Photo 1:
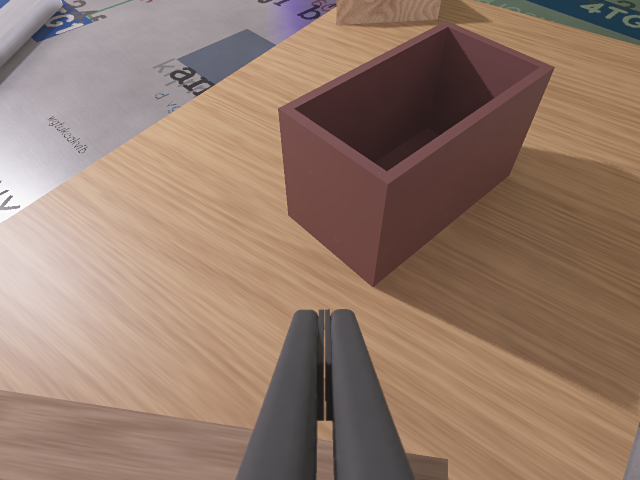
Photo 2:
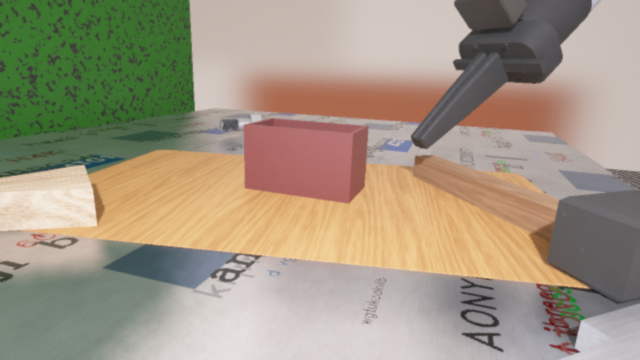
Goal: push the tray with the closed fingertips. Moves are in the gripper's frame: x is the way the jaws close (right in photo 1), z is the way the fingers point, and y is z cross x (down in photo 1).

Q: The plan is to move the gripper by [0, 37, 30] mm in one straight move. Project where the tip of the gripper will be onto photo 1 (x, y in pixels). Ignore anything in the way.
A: [324, 396]

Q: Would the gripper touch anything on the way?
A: Yes.
